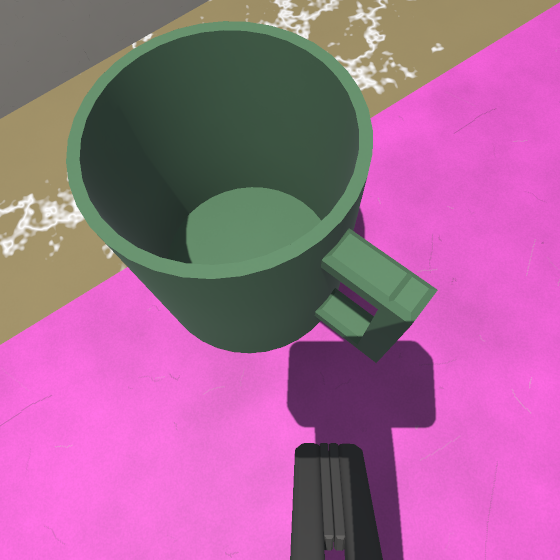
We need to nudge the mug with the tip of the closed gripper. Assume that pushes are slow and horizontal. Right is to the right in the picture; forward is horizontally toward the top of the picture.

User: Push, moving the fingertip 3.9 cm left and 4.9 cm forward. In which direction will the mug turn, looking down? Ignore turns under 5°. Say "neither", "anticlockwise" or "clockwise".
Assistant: clockwise
